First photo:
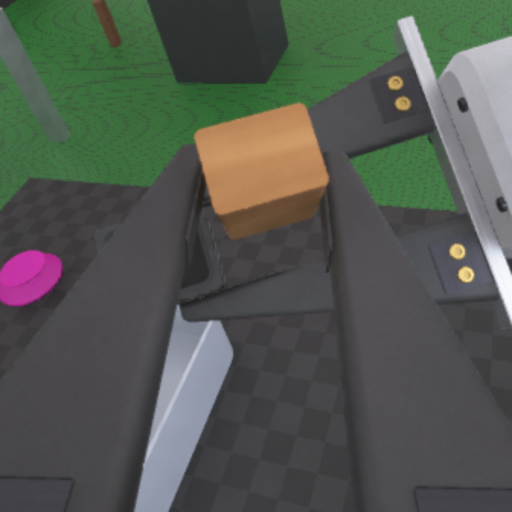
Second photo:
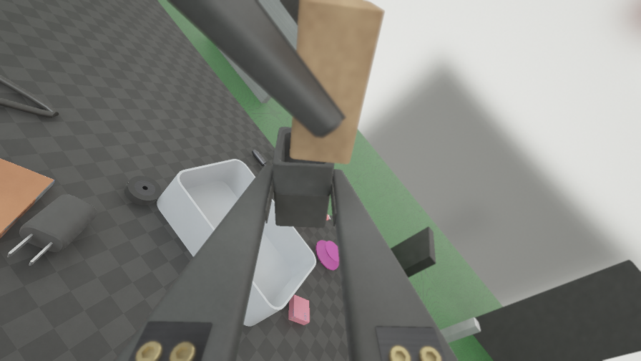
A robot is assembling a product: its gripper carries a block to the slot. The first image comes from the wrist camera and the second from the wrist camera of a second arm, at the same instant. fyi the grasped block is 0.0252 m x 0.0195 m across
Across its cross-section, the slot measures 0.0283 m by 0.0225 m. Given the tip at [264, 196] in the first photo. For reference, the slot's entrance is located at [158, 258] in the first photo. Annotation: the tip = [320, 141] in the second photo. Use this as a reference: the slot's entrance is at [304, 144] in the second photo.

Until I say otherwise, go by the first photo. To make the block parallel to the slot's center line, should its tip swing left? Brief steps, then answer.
Tip at [264, 196]
30 mm back along its center line: [262, 170]
If it were straight, that would be at [268, 174]
The difference has a component of 6.6 px left
At about 4.27 px/mm, that's 6.6 / 4.27 = 1.5 mm
Its rear end leans asin(1.5 / 30) = 3° that way, so its tip points right
Answer: Yes

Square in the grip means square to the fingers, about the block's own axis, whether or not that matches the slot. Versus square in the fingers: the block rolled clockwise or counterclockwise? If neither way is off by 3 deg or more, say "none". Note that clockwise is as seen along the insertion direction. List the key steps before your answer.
Across its tip, its midline runs from [221, 208] to [306, 184]
Square in the fingers, that would run from [220, 194] to [308, 198]
So it's rolled about 19° counterclockwise
Answer: Counterclockwise

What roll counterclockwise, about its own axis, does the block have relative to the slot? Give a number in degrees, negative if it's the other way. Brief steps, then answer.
Across its tip, its midline runs from [221, 208] to [306, 184]
Matched to the slot, that would run from [221, 209] to [306, 183]
So it's rolled about 1° clockwise
Answer: -1

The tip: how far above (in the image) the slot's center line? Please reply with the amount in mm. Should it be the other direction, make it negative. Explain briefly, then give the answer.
Tip at [264, 196], slot at [158, 258]
Gap along the axis ≈ 25.2 mm
Pushed straight in, it lands at [261, 209]
Its miss has a component of 50.0 px up in the image
Scale that way ≈ 3.08 px/mm
Offset = 50.0 / 3.08 = 16.2 mm
Answer: 16.2
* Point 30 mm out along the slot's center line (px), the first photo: [141, 251]
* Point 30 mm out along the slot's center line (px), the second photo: [307, 87]
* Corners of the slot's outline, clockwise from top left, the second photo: [285, 129], [325, 131], [327, 162], [280, 159]
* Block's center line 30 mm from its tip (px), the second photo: [332, 49]
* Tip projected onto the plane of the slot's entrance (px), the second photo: [315, 193]

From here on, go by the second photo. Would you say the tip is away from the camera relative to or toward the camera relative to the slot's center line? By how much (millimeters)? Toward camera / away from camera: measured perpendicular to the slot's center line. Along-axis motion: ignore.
Toward, 35.9 mm

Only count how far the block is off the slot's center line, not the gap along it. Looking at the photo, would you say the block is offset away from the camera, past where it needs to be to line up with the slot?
No
